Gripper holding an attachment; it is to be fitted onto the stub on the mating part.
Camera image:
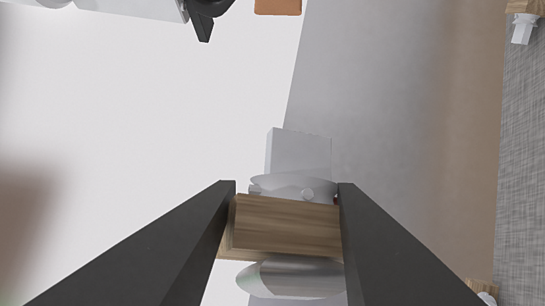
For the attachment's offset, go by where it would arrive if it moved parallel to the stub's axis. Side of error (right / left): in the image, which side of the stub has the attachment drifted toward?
Right

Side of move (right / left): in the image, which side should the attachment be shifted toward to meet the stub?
Left

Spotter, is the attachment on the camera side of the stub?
No

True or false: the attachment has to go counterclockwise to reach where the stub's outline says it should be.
True.

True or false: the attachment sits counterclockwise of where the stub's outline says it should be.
False.

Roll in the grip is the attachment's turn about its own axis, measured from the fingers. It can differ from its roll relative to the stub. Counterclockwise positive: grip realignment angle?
+21°
